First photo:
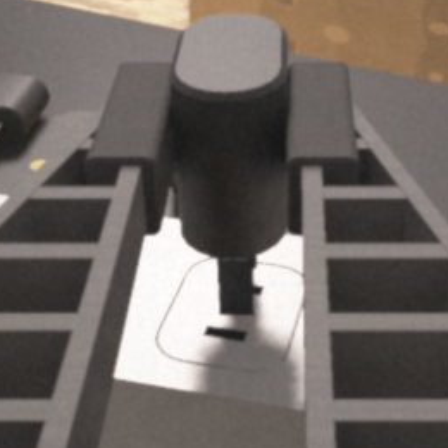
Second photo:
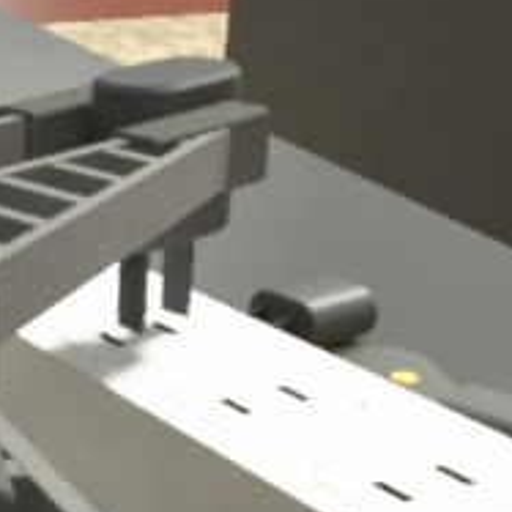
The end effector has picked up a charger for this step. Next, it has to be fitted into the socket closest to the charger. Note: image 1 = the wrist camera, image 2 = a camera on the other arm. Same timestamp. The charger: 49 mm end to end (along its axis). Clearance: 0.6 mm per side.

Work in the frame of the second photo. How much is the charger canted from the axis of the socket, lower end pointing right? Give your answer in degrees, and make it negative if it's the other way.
2

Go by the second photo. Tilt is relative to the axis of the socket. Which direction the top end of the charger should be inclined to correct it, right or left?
It should be inclined to the right.

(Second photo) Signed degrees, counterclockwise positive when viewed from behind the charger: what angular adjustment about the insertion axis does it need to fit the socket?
-12

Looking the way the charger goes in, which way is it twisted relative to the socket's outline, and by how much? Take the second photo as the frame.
Counterclockwise, 12°

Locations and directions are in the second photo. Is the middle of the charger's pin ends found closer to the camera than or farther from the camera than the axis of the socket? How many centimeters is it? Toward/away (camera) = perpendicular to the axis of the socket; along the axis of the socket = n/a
0.2 cm farther

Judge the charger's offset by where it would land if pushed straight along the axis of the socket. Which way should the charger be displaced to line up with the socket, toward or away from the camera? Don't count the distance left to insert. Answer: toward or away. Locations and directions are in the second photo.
toward
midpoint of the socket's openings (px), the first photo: [234, 310]
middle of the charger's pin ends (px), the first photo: [238, 290]
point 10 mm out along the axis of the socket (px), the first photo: [234, 265]
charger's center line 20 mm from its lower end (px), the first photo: [235, 200]
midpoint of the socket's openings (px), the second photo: [137, 333]
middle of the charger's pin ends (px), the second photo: [153, 321]
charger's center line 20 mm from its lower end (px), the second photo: [158, 223]
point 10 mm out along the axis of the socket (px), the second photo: [141, 284]
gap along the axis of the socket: 0.2 cm
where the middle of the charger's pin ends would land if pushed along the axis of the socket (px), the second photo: [152, 330]
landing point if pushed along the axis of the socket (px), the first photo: [239, 297]
